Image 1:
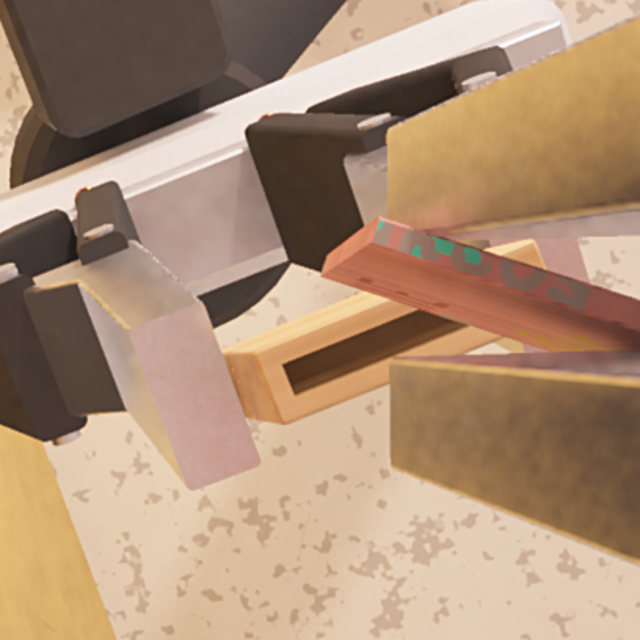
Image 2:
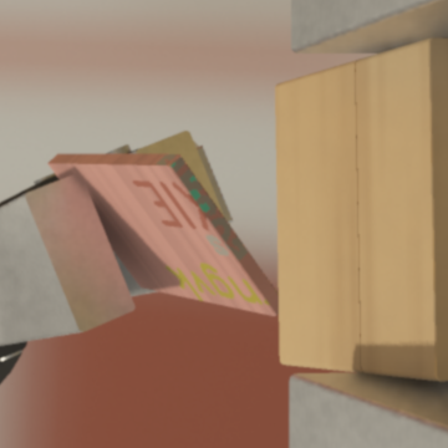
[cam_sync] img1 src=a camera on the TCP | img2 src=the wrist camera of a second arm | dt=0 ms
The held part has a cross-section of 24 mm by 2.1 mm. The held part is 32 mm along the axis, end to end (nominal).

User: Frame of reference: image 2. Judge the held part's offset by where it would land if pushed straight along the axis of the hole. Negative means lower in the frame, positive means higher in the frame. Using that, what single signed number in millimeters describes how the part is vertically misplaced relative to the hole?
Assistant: -0.7 mm
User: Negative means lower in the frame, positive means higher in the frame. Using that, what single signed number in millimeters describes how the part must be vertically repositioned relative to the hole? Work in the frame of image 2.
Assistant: +0.7 mm
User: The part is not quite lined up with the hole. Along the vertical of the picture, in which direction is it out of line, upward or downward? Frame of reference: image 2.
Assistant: Downward
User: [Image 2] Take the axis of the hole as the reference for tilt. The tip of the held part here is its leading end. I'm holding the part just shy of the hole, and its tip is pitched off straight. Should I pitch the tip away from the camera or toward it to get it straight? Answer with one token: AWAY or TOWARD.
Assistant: TOWARD
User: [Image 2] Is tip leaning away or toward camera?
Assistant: away
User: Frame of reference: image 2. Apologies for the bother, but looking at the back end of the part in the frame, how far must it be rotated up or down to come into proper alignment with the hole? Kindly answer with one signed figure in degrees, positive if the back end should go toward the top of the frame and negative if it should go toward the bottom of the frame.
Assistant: -7°
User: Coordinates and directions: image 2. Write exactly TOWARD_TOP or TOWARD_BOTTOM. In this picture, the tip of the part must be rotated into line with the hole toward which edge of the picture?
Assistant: TOWARD_TOP
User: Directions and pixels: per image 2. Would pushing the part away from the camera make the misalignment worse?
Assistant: No
